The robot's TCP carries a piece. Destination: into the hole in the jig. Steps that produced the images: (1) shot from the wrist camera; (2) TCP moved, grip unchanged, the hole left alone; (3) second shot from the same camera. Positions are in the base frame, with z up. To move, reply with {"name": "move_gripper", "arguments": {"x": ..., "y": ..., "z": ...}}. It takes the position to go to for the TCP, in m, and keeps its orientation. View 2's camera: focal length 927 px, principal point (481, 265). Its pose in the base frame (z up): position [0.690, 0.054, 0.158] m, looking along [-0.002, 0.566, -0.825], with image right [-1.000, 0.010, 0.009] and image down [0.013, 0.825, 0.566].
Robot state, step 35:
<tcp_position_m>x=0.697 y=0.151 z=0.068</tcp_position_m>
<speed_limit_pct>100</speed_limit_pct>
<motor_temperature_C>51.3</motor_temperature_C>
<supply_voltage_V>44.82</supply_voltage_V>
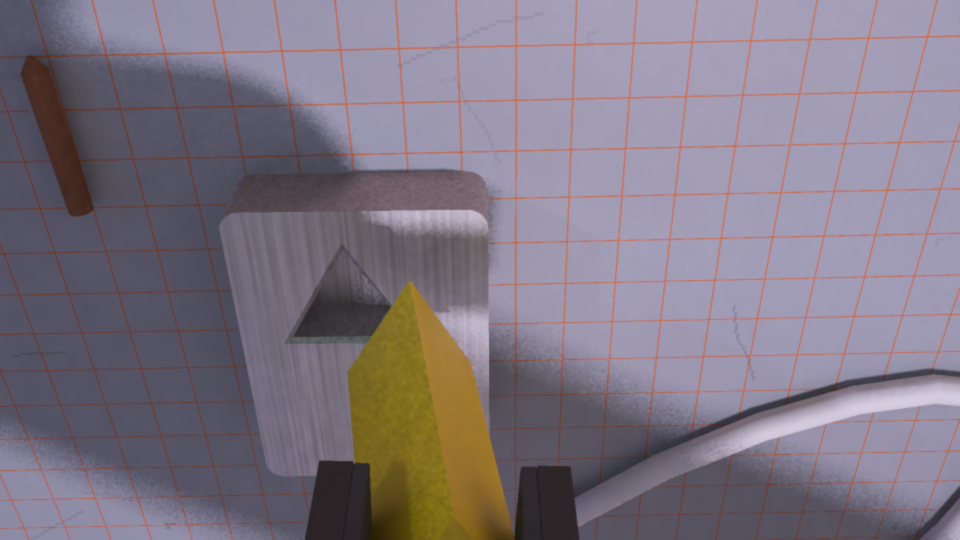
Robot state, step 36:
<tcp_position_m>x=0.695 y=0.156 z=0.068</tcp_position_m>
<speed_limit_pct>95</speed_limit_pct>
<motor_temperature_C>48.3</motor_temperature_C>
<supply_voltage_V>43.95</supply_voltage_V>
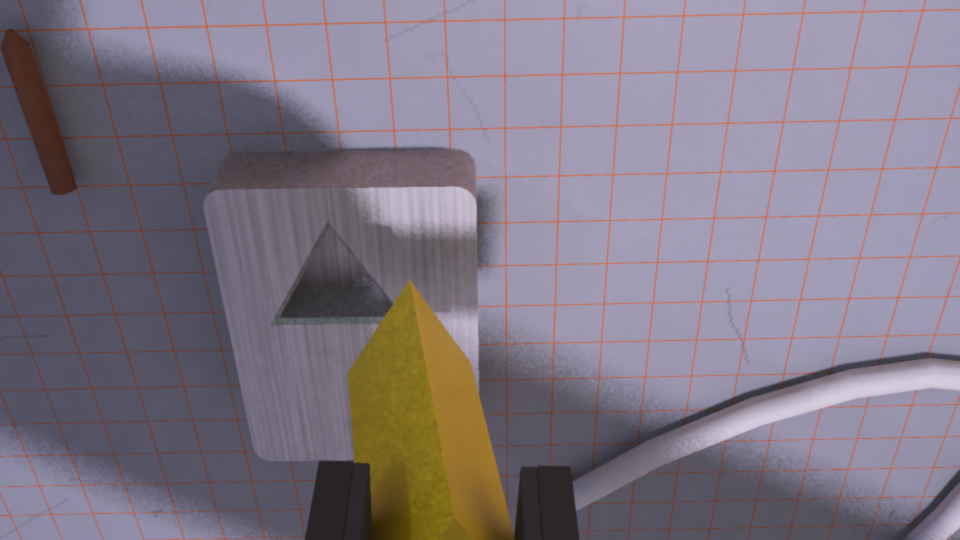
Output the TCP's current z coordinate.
0.068 m
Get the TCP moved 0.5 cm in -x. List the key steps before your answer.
Now at x=0.695 y=0.156 z=0.068
Move by x=-0.005 y=0.000 z=0.000
x: 0.695 - 0.005 = 0.690
y: 0.156 + 0.000 = 0.156
z: 0.068 + 0.000 = 0.068
Answer: {"name": "move_gripper", "arguments": {"x": 0.690, "y": 0.156, "z": 0.068}}
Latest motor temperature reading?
48.3 C
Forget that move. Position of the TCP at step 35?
x=0.697 y=0.151 z=0.068
